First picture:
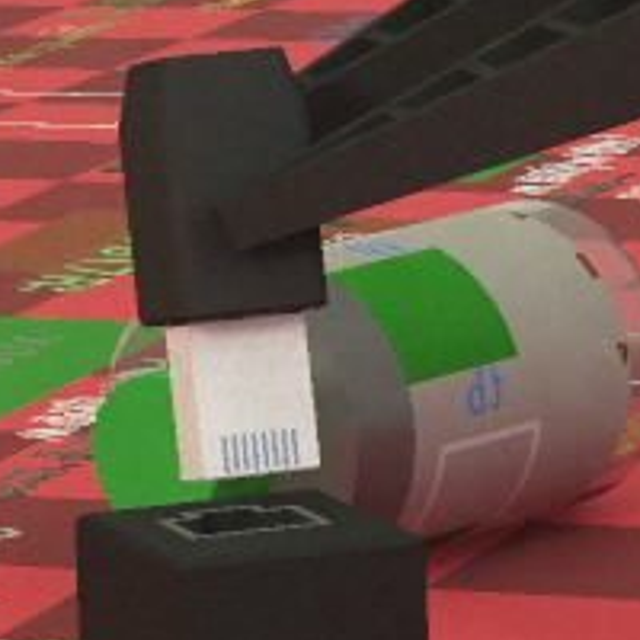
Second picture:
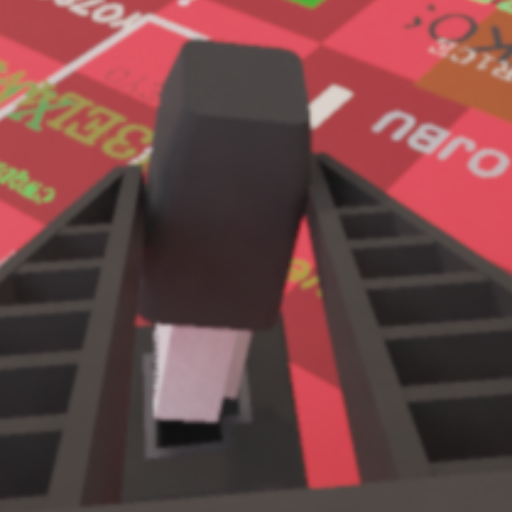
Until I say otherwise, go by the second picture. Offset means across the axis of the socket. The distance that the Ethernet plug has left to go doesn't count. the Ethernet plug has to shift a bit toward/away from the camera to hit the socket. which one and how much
away, 0.8 mm
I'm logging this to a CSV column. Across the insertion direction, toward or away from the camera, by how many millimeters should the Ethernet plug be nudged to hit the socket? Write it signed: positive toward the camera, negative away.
-0.8
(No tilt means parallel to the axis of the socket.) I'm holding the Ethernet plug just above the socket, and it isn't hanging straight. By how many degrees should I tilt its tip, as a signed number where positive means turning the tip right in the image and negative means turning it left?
12°
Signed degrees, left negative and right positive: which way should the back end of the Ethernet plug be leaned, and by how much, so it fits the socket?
-12°
